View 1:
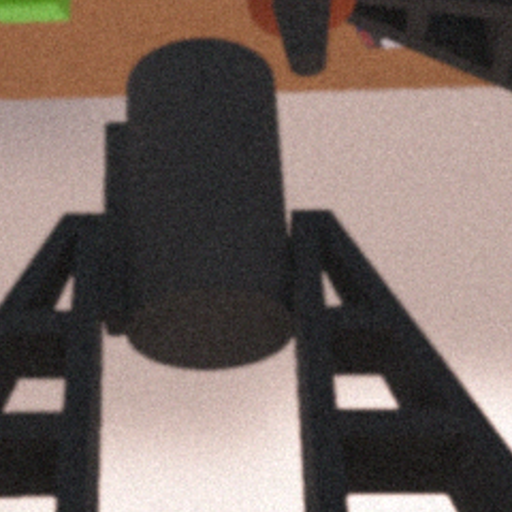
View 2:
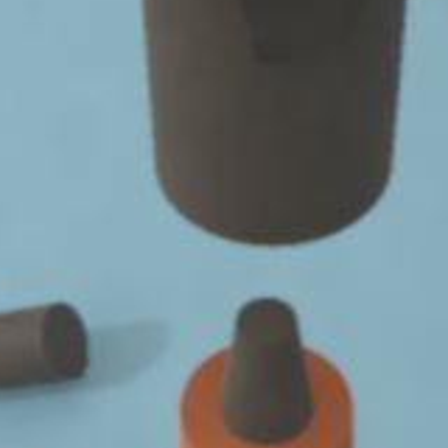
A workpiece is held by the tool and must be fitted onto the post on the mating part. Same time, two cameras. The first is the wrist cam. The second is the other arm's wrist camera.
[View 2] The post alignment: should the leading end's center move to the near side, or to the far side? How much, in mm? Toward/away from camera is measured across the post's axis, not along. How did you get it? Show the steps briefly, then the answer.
View 2: leading end at [273, 160], post at [266, 320]
View 1: leading end at [200, 85], post at [307, 65]
Let g be the gap along the axis, d the offset away from view 2's camera, and s the offset to the right in view 2
s ≈ 0.4 mm
In view 2 it looks 11.8 mm out along the axis: 0.64 g + 0.77 d = 11.8
In view 1 it looks -12.9 mm across the axis (right is positive): -0.99 d + 0.11 s = -12.9
Solving: g = 2.7 mm, d = 13.1 mm
=> 13.1 mm to the near side
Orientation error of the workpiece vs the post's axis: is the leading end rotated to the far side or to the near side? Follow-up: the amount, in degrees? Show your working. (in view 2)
Leading end at [273, 160]
10 mm back along its center line: [273, 55]
If it were straight, that would be at [273, 55]
The difference has a component of 0.1 px to the near side
At about 9.86 px/mm, that's 0.1 / 9.86 = 0.0 mm
Its back end leans asin(0.0 / 10) = 0° that way
=> 0°
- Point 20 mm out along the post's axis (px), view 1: [321, 201]
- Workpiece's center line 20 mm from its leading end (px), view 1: [206, 225]
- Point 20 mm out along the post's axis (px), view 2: [267, 110]
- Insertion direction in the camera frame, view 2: [0.02, 0.54, 0.84]
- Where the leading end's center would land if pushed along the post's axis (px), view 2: [273, 188]
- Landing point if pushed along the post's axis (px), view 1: [199, 67]
